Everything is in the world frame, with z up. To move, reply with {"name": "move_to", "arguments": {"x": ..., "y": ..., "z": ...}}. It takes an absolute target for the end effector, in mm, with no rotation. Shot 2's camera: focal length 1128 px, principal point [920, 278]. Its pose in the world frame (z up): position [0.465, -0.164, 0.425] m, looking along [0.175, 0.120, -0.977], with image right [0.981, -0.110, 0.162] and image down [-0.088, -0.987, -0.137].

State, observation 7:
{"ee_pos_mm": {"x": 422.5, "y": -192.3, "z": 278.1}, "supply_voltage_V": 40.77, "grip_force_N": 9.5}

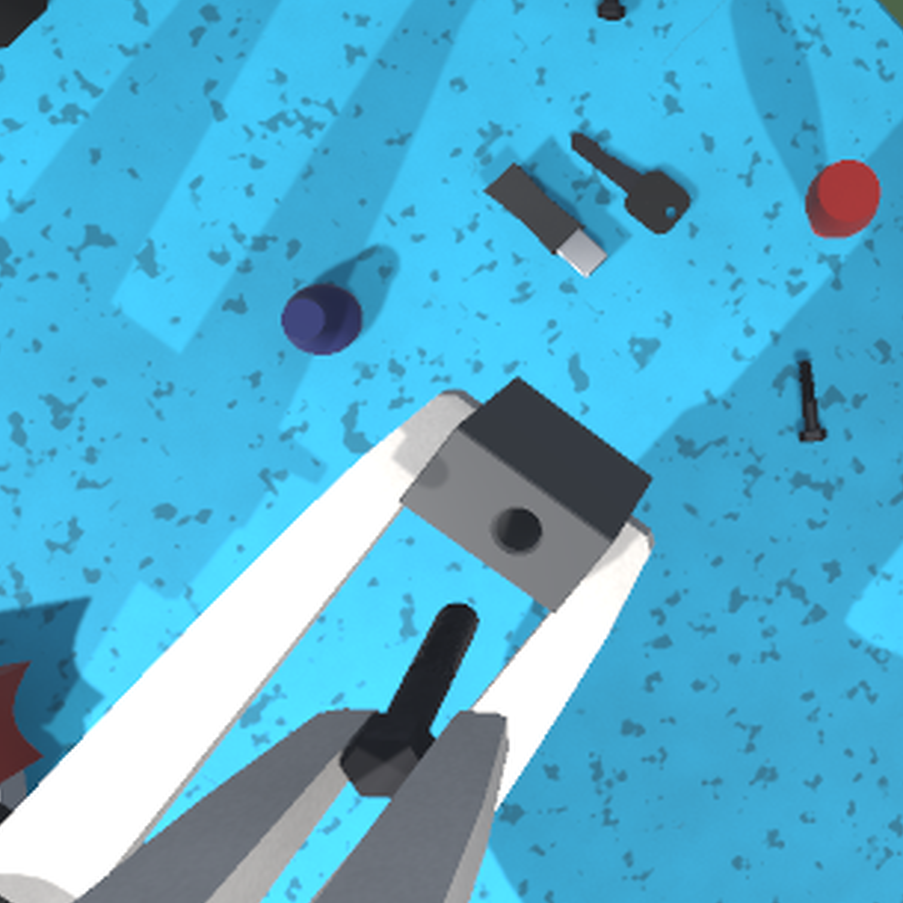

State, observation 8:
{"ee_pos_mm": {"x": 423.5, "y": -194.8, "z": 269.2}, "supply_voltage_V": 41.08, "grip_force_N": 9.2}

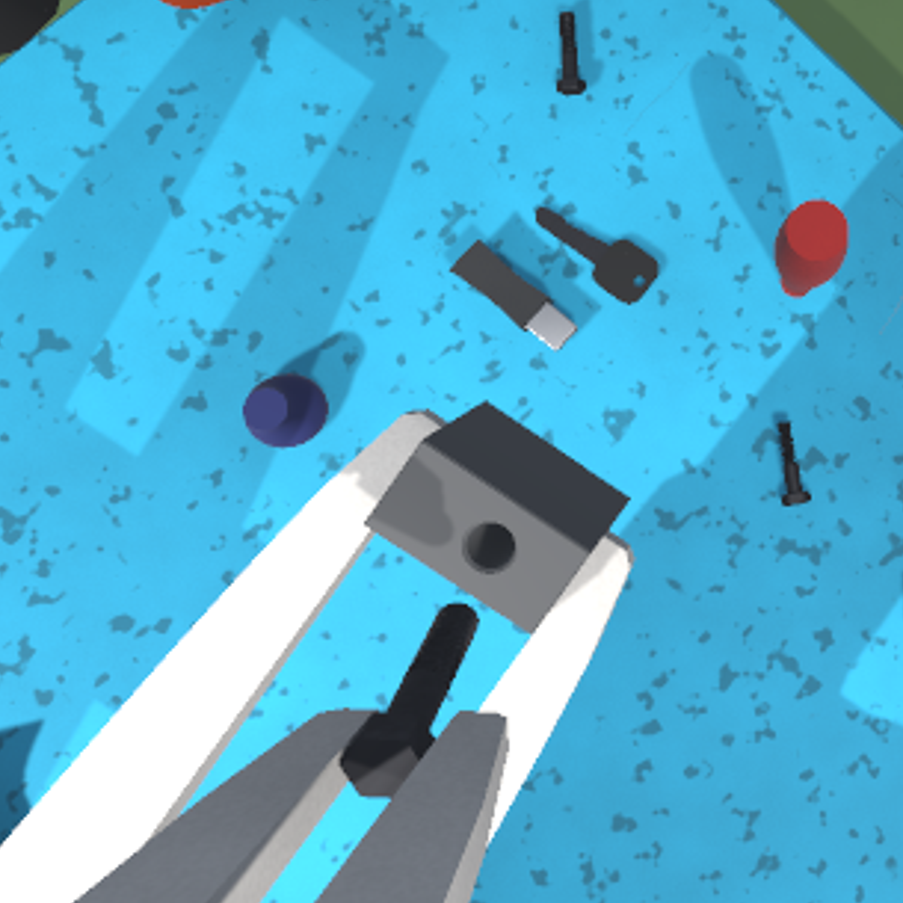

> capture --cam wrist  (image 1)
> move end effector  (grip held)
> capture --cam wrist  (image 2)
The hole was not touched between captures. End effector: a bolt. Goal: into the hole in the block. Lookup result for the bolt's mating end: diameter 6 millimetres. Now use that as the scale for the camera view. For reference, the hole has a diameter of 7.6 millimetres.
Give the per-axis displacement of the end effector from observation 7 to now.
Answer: {"x": 1.0, "y": -2.5, "z": -8.9}
